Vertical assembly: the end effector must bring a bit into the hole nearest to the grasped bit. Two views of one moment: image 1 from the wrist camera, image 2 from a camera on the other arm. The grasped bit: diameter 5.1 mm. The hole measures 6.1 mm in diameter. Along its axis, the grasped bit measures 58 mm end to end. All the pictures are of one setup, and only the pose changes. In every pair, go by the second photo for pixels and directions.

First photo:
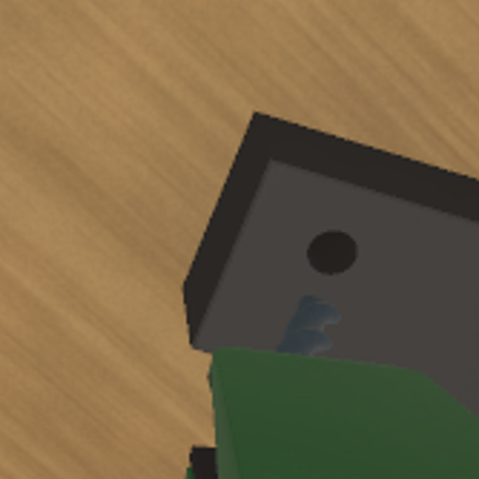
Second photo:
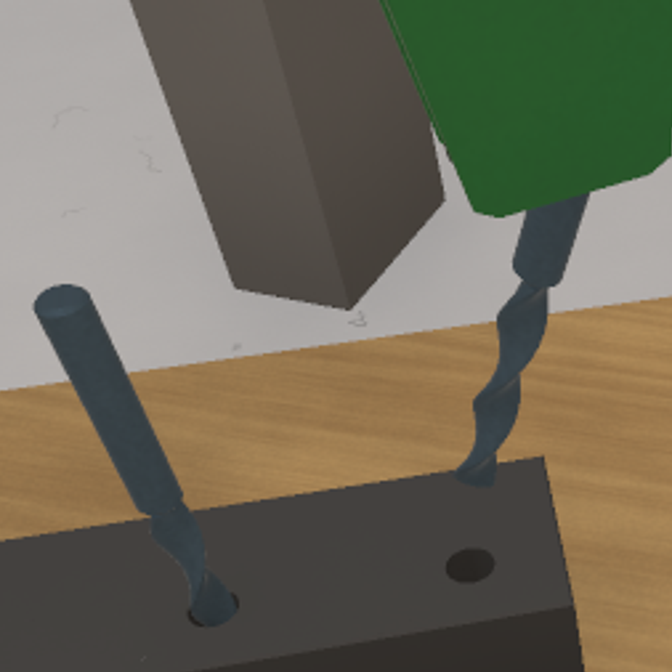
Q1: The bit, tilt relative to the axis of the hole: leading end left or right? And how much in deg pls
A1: left, 19 deg
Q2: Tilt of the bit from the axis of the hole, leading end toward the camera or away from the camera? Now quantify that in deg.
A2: away, 12 deg
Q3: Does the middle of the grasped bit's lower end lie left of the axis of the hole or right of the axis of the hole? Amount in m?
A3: right, 0.0027 m

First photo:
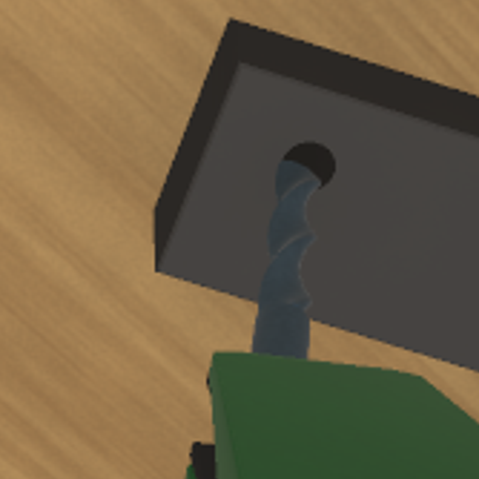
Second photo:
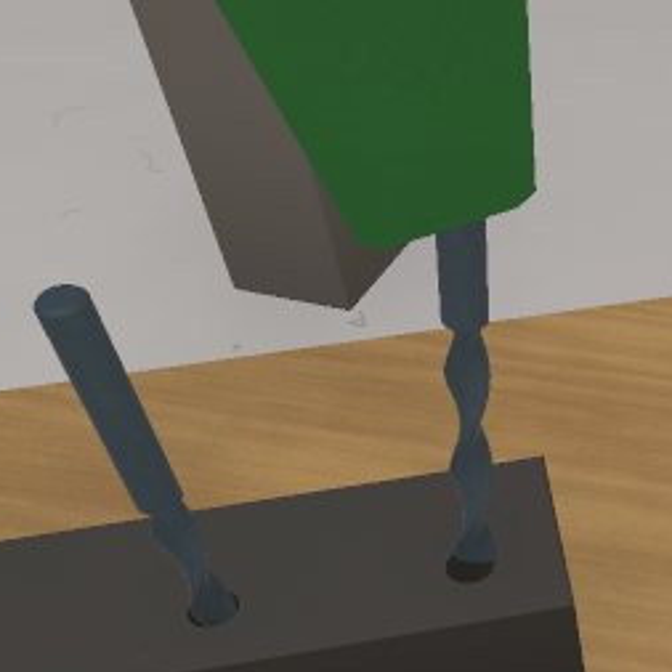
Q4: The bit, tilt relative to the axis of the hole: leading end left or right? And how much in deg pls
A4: left, 8 deg
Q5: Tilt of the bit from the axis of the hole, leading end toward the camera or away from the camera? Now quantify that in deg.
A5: toward, 5 deg
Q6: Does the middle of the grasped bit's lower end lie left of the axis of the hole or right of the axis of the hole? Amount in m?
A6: right, 0.0009 m

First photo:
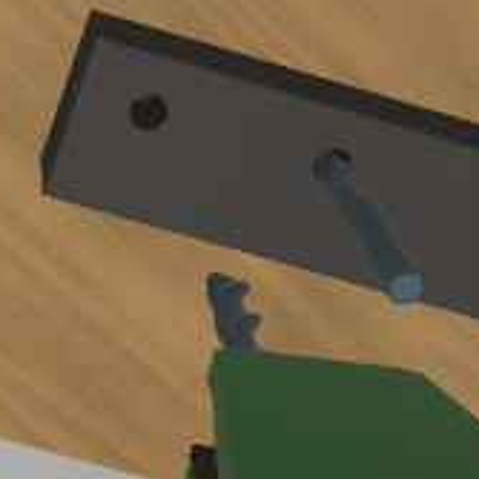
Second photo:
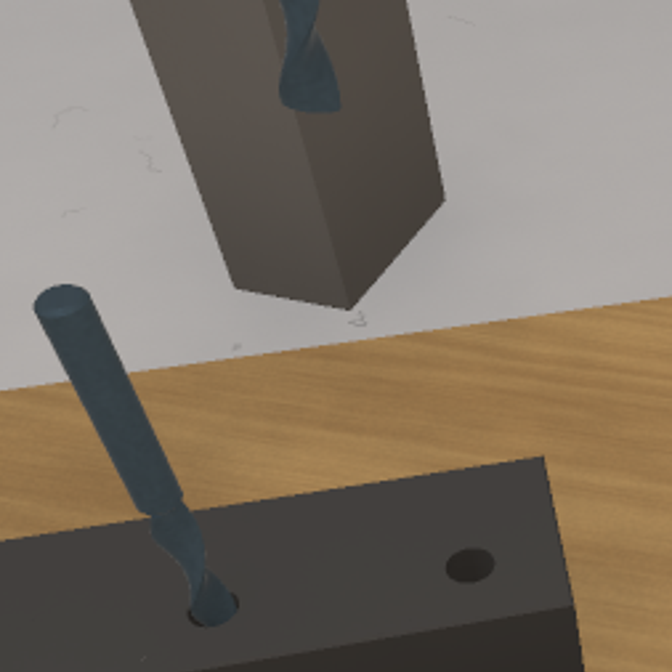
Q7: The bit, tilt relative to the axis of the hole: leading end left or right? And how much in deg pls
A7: left, 7 deg
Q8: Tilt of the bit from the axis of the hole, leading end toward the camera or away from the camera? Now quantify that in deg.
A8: away, 10 deg
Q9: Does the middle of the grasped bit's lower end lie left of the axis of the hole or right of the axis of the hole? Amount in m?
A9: left, 0.0041 m

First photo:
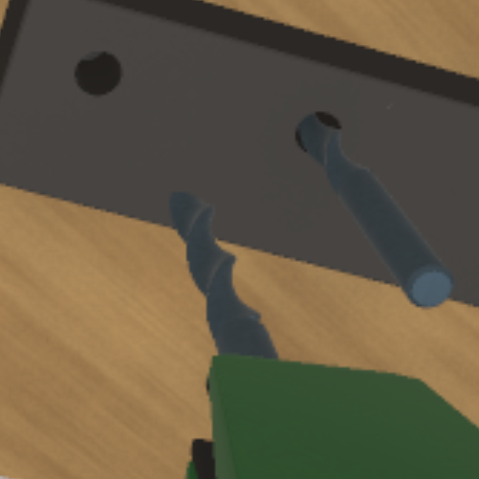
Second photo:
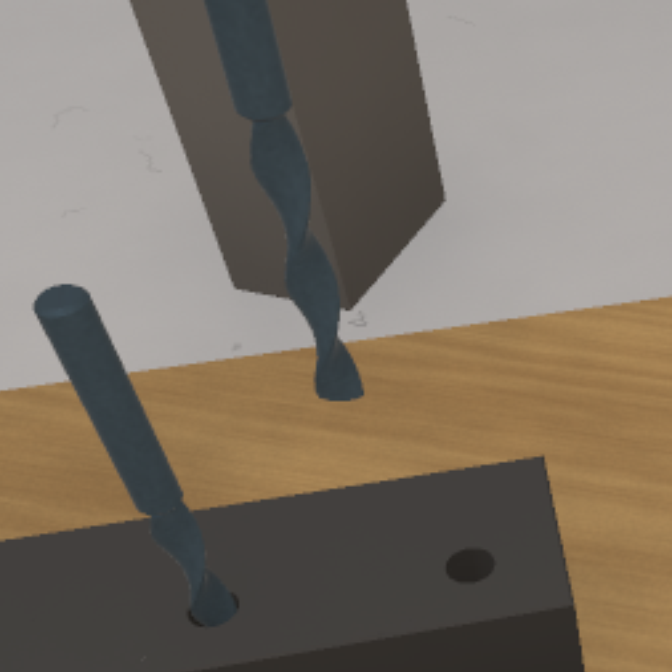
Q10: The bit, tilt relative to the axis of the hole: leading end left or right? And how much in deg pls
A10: left, 2 deg
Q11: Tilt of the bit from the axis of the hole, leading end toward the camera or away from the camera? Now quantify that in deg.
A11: away, 1 deg
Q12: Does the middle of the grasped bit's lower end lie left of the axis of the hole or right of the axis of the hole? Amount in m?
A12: left, 0.0091 m

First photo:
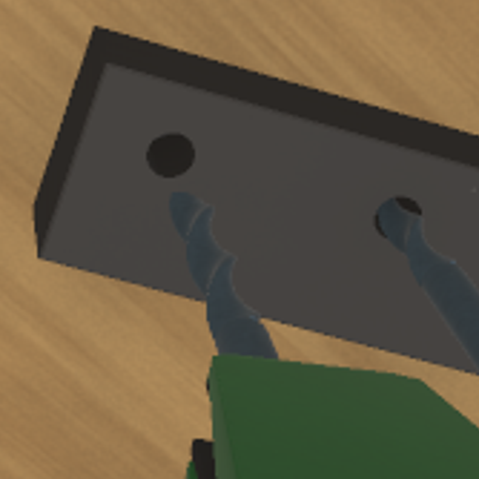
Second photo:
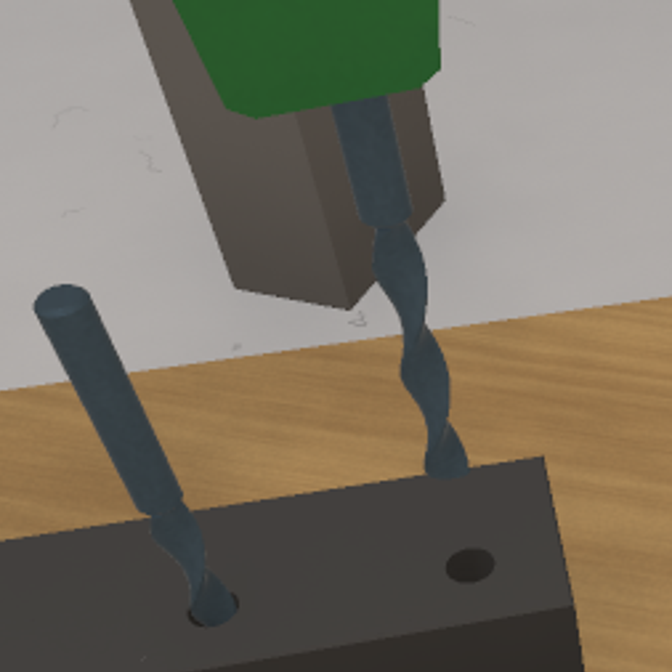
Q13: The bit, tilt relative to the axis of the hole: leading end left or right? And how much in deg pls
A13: 0 deg
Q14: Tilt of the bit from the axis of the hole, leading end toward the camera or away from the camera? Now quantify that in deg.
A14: 0 deg
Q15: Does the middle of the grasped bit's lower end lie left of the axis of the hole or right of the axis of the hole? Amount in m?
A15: 0.0000 m

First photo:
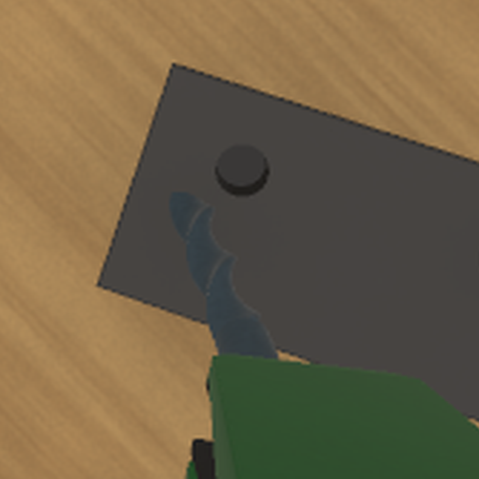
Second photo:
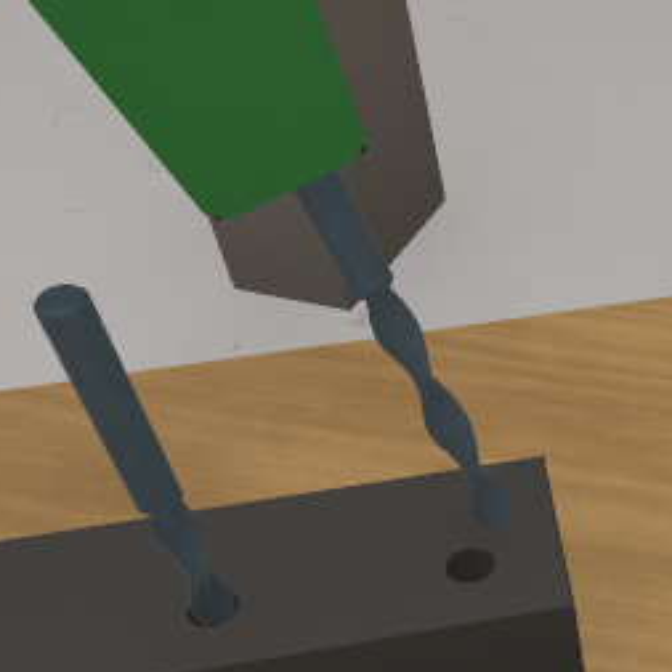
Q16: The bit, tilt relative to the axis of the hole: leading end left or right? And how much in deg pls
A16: right, 15 deg
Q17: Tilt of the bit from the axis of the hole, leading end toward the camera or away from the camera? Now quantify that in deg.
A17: toward, 15 deg
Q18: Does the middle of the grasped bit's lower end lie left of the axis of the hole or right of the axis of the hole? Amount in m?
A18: right, 0.0047 m
